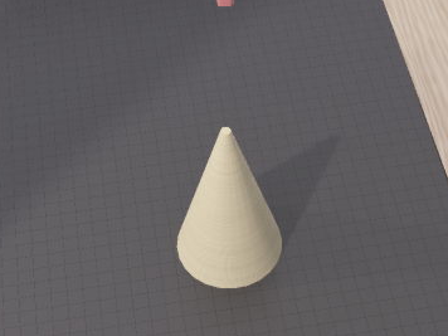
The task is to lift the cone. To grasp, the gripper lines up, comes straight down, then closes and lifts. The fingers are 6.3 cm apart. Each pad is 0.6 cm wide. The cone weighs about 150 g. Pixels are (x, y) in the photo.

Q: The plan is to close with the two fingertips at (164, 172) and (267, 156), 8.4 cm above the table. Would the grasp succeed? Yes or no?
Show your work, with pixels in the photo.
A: Way in: clear.
The fingers overlap it by 3.3 cm from their tips.
Width at the pads: 2.3 cm
Once gripped, the pads press on it about 15° from head-on.
Weight: about 150 g
Center of mass: (228, 216), 0.2 cm horizontally from the middle of where it's gripped
The pads can hold that.
Answer: Yes
